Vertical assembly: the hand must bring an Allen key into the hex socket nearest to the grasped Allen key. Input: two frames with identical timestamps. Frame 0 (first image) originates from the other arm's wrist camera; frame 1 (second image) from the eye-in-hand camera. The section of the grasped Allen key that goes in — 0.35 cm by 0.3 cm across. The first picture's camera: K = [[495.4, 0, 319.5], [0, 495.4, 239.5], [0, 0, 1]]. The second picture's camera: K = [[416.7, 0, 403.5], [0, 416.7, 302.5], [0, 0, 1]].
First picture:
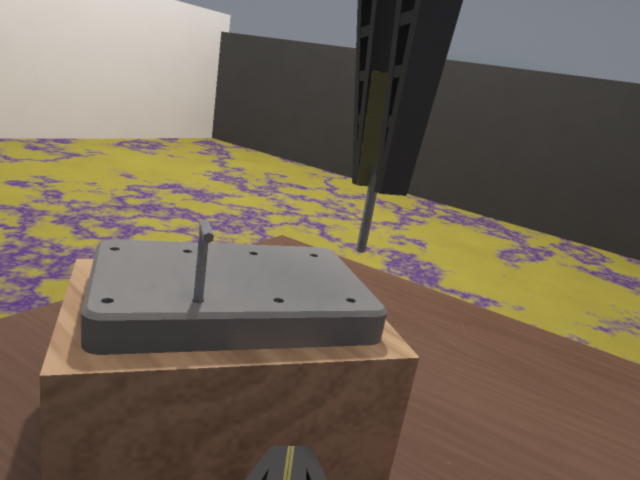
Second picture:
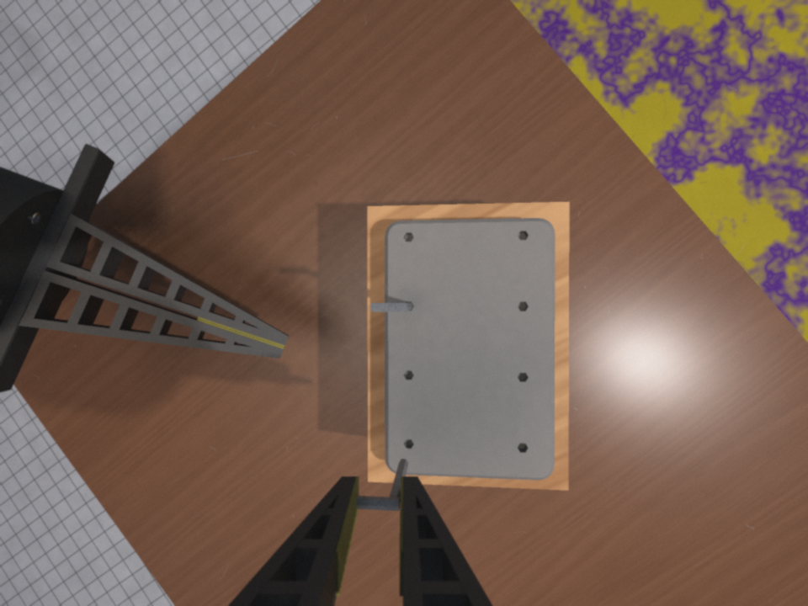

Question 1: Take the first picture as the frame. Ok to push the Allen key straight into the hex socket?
Yes. It's lined up and straight, so slide it straight in.
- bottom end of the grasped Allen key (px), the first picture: (360, 251)
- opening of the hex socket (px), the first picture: (350, 300)
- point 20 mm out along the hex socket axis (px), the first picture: (360, 250)
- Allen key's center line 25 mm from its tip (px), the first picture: (373, 184)
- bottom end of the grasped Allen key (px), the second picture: (403, 462)
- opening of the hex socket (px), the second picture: (408, 444)
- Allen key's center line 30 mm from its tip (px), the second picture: (393, 503)
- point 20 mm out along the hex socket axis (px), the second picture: (403, 463)
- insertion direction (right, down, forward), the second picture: [0.10, -0.01, 1.00]
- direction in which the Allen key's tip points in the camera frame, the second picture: [0.10, -0.01, 1.00]
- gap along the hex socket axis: 1.96 cm
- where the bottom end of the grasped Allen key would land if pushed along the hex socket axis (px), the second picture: (408, 444)
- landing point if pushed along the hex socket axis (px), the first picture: (350, 300)

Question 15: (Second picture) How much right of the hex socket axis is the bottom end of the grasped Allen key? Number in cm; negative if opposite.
-0.01
